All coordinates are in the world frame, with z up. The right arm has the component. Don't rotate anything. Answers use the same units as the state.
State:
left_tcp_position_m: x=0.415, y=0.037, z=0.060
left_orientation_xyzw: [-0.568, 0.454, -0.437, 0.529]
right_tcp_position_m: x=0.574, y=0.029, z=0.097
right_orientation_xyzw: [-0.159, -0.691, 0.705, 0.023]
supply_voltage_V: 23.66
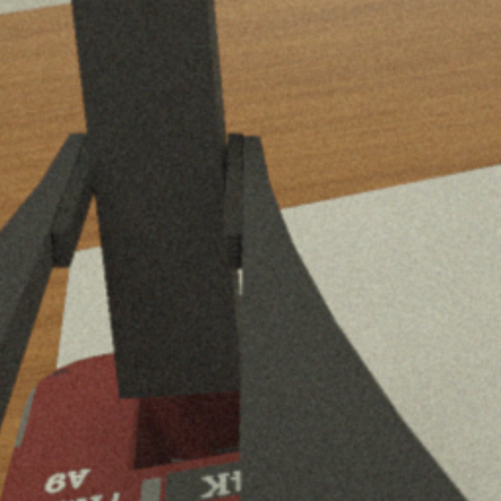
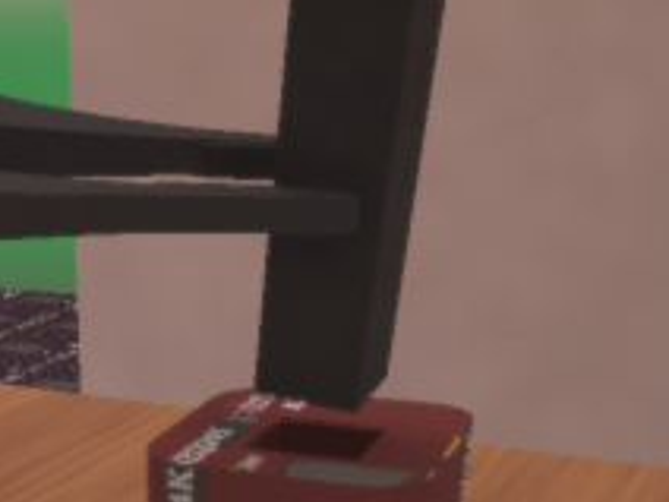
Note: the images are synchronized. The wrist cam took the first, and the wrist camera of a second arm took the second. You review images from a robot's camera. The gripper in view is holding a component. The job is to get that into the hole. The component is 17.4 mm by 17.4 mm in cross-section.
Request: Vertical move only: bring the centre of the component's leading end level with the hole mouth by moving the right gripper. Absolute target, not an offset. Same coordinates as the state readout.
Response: x=0.574, y=0.029, z=0.088

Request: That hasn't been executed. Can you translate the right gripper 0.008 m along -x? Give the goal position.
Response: x=0.566, y=0.029, z=0.097
